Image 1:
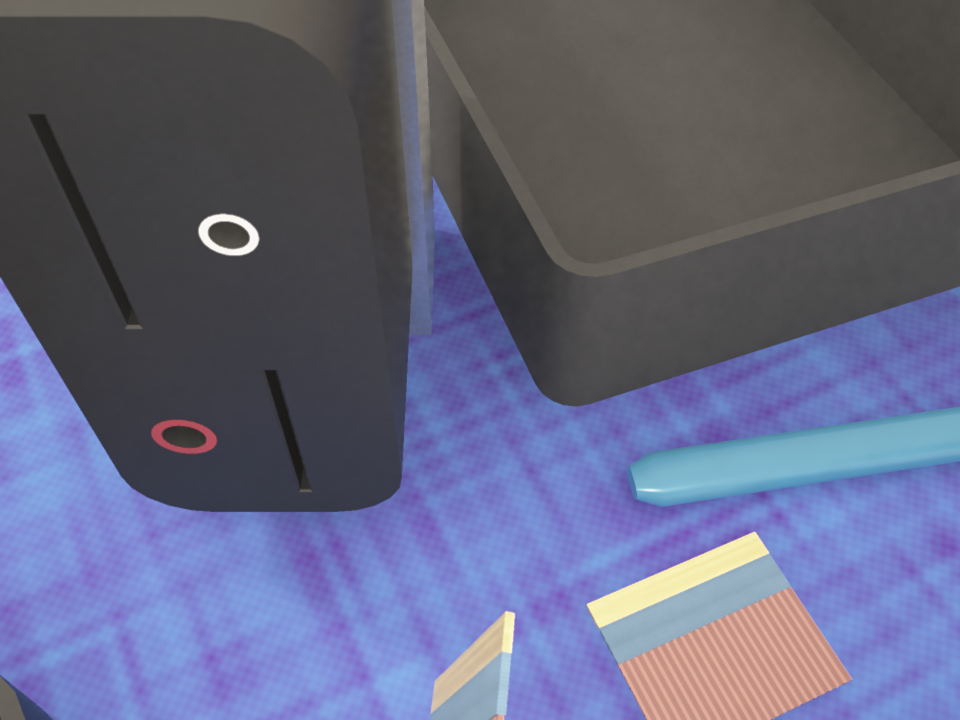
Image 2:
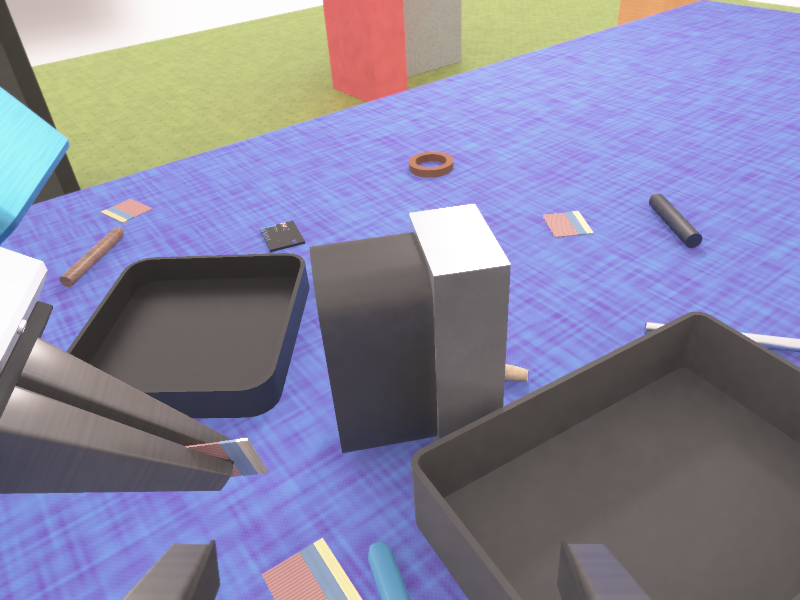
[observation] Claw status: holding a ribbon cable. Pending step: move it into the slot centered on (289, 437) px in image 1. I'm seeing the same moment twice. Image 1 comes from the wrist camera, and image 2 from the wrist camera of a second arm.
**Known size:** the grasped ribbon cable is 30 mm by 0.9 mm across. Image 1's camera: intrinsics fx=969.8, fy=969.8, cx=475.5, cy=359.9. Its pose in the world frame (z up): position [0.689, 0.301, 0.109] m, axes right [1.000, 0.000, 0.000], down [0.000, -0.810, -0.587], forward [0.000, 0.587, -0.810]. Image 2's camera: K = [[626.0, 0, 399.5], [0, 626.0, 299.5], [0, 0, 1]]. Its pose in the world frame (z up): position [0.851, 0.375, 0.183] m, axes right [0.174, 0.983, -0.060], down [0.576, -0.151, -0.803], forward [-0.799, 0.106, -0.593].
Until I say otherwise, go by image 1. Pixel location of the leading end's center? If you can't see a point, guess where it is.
[470, 650]

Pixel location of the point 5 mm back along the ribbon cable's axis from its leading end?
[465, 695]

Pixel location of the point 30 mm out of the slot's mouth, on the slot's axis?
[260, 657]

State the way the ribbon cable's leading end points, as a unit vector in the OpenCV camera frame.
[0.10, -0.83, 0.55]

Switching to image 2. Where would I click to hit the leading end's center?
[258, 456]

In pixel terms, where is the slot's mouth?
[334, 402]

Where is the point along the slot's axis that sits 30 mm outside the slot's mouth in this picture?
[261, 414]

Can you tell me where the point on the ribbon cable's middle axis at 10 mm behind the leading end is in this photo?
[231, 459]

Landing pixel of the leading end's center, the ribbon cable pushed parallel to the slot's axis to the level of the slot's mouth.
[339, 441]

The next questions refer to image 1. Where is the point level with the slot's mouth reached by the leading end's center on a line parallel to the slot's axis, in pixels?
[471, 423]

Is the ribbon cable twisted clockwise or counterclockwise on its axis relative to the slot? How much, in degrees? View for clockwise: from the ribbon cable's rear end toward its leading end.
clockwise, 16°

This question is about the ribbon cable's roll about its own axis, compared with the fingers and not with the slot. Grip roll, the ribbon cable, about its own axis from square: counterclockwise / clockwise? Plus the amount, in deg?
clockwise, 16°

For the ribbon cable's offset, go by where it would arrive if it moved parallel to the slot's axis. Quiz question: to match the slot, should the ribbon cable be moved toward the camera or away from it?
Away from it

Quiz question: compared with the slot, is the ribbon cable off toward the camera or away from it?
Toward it

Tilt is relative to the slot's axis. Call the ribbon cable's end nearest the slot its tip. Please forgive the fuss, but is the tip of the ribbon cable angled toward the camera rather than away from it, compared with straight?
Yes

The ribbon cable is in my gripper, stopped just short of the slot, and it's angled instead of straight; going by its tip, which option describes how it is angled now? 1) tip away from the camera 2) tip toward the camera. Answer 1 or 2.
2

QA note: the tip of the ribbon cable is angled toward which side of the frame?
Right

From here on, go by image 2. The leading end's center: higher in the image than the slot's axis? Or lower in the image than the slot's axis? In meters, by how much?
lower, 0.0154 m

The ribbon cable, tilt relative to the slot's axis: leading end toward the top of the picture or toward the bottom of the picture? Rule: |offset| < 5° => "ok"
ok

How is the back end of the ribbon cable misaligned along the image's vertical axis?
Tilted up
